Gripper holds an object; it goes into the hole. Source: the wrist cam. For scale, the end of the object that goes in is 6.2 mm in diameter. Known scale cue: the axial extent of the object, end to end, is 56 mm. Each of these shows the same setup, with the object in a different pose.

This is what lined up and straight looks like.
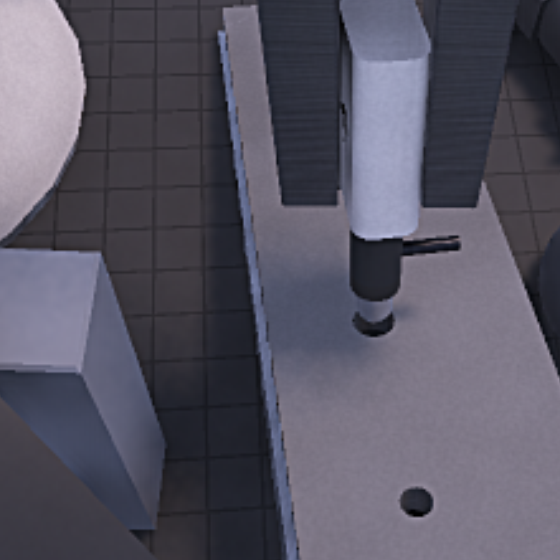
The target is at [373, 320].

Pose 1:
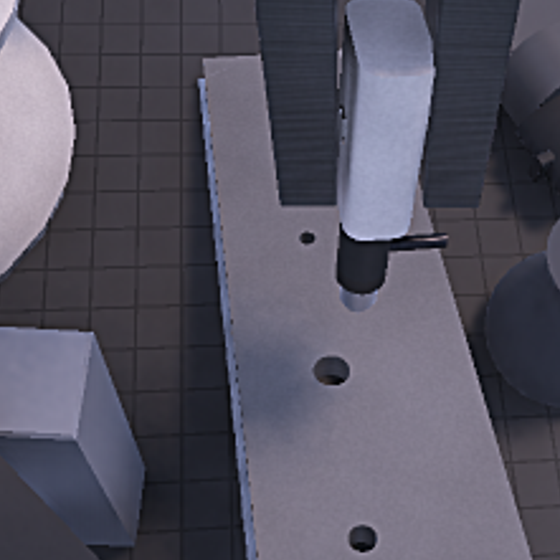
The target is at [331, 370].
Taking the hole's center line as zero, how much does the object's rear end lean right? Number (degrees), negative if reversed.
2
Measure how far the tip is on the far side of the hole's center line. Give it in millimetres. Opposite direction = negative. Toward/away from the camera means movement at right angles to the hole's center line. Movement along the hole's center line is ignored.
-4.8
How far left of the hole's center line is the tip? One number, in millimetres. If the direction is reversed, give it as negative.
-4.0
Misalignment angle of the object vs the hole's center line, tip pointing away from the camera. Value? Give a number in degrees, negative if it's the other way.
2

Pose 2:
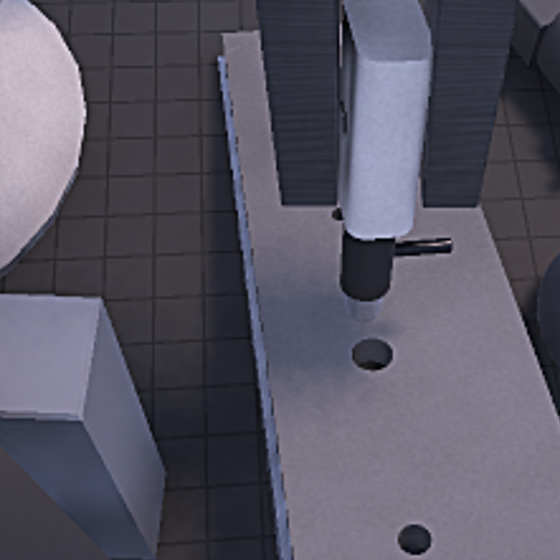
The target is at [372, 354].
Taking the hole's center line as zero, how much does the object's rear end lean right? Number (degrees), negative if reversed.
3
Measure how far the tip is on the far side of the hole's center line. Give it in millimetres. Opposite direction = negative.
3.3
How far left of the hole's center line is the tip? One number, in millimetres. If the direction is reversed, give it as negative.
1.9
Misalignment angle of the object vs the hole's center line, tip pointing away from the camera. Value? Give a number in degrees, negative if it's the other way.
0

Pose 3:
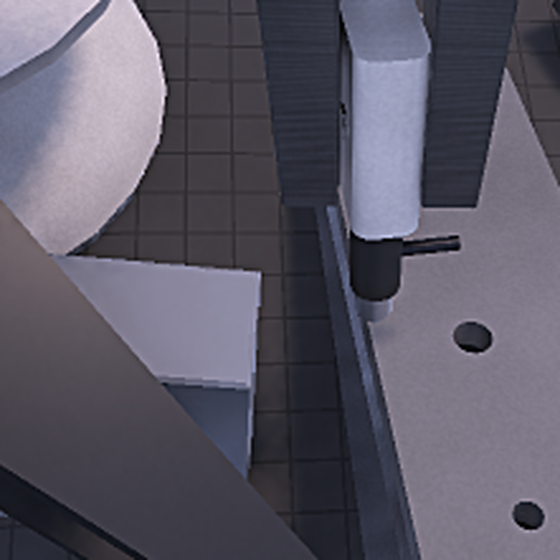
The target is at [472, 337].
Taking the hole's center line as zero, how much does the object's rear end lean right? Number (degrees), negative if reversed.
-3
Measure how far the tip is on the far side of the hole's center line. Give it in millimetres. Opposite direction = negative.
-5.3
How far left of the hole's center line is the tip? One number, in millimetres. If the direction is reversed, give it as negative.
17.5
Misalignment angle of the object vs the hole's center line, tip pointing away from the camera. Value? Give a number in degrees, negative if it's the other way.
0

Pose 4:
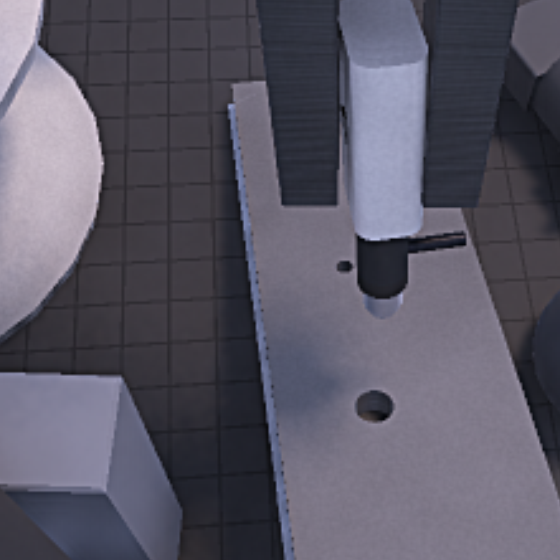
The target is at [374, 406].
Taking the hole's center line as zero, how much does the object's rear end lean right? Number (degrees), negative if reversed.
-1
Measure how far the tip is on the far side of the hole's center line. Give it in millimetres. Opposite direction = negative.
4.2
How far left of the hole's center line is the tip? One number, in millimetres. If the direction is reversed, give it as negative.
-1.1
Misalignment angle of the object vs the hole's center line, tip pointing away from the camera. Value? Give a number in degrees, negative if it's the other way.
1

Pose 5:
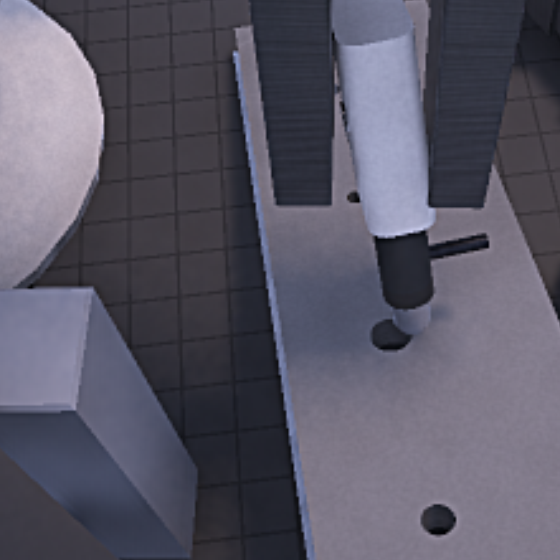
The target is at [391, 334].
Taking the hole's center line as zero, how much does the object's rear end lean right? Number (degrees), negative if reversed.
-3
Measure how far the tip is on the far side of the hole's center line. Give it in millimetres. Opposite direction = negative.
0.5
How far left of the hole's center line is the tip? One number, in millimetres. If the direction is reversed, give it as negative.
-3.8
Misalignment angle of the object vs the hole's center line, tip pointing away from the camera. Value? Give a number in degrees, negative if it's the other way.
-6

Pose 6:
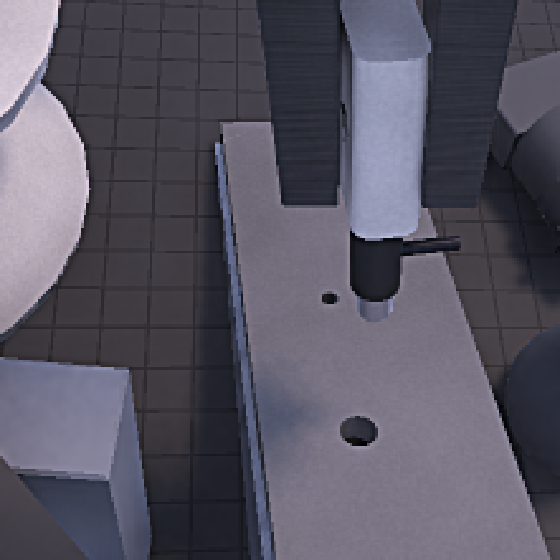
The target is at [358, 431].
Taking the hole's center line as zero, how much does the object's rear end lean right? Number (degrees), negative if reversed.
-4
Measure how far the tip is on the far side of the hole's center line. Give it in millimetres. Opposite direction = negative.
2.9
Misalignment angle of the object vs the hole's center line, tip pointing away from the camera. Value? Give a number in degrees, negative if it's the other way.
5

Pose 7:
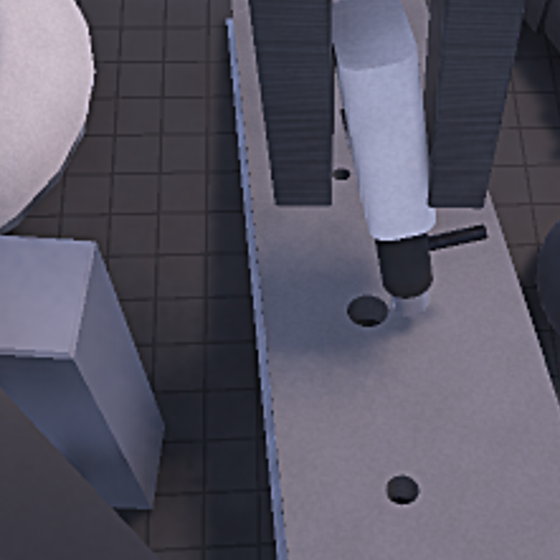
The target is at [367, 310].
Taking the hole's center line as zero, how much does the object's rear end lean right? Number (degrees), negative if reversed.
-9
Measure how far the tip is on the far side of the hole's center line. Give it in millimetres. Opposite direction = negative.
-1.9
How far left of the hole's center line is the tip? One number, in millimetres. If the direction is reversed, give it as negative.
-7.5
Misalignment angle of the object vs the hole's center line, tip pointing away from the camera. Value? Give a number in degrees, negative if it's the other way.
1
